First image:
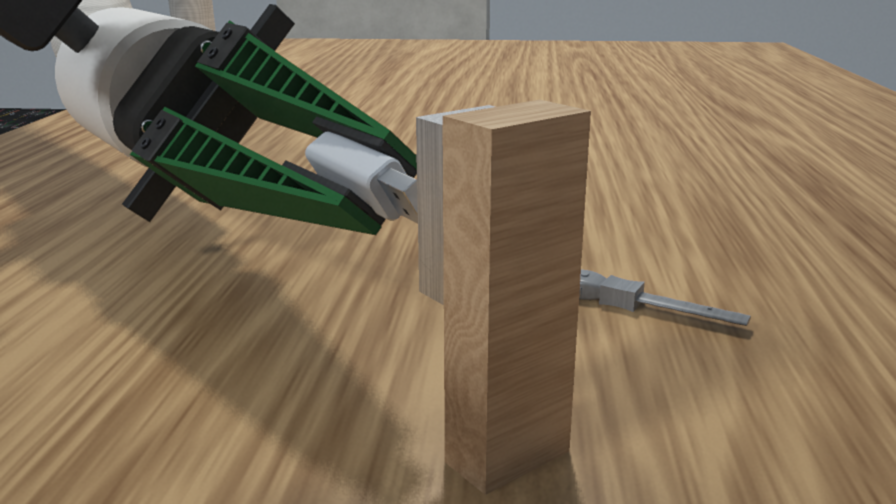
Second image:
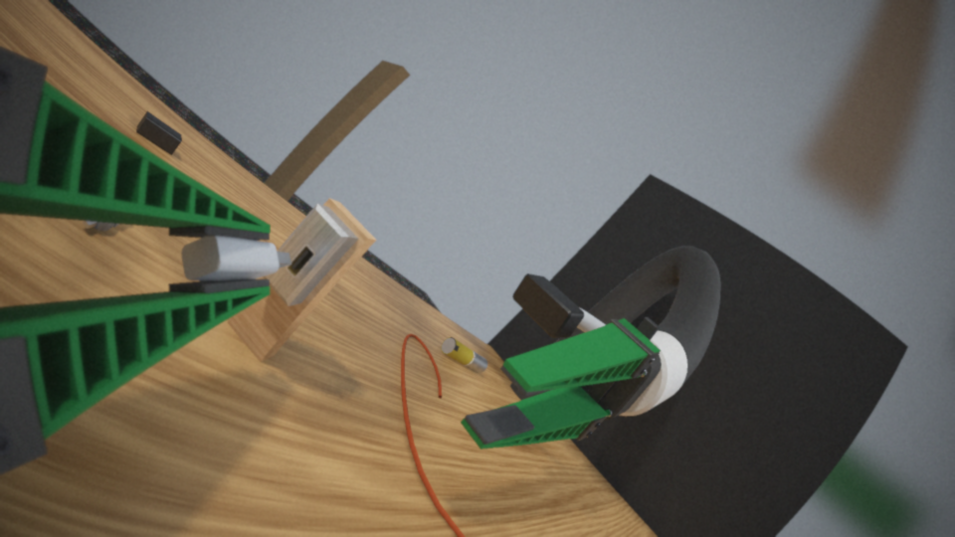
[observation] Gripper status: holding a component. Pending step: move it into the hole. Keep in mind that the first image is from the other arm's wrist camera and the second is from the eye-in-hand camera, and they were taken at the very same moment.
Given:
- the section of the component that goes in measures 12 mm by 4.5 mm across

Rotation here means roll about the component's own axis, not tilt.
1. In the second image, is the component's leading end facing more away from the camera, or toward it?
away

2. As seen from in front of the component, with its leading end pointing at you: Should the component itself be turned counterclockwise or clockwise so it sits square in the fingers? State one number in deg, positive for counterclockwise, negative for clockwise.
15.1

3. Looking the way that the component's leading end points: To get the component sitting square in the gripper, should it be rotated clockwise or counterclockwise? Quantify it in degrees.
15.1 degrees clockwise

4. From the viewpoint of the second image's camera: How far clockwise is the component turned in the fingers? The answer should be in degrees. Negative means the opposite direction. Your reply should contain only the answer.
-15.1
